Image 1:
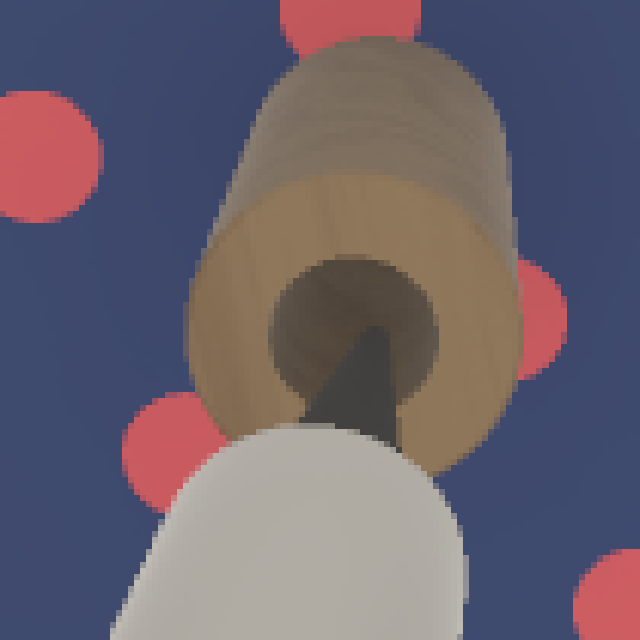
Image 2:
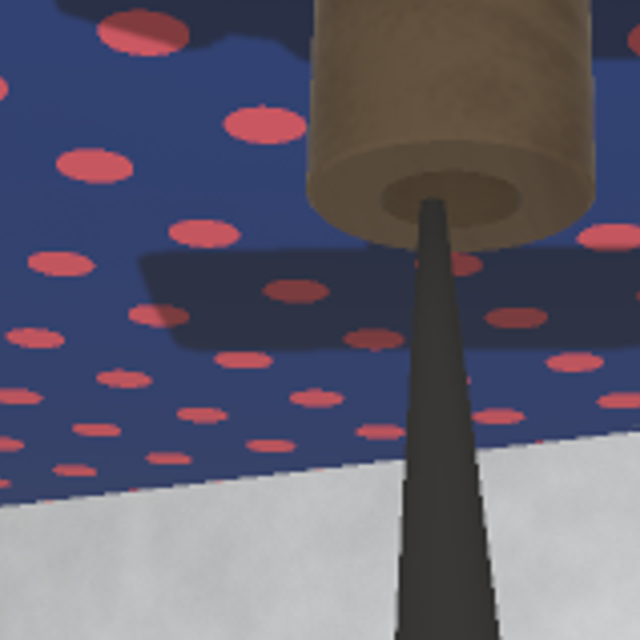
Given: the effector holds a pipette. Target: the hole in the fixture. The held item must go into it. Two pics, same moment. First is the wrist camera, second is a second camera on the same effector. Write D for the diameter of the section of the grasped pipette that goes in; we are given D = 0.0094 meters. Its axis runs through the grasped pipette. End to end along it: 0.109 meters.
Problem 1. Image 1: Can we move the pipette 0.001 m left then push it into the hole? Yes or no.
No. Tilt the pipette's rear end 2° right and 2° away from the camera, pivoting on its leading end. Then make that move, and slide it straight in.
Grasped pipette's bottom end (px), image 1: (375, 339)
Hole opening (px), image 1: (353, 337)
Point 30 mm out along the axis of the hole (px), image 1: (331, 498)
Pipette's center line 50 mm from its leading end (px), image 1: (301, 608)
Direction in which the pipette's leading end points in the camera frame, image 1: [0.02, -0.24, 0.97]
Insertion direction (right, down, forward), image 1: [-0.02, -0.29, 0.96]
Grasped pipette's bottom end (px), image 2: (432, 202)
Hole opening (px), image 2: (451, 200)
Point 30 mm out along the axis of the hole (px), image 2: (450, 591)
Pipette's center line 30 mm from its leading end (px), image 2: (445, 596)
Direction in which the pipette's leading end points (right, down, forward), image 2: [-0.04, -0.97, 0.22]
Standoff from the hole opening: 0.000 m
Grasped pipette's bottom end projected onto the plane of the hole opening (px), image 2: (432, 200)
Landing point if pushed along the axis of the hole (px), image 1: (375, 339)
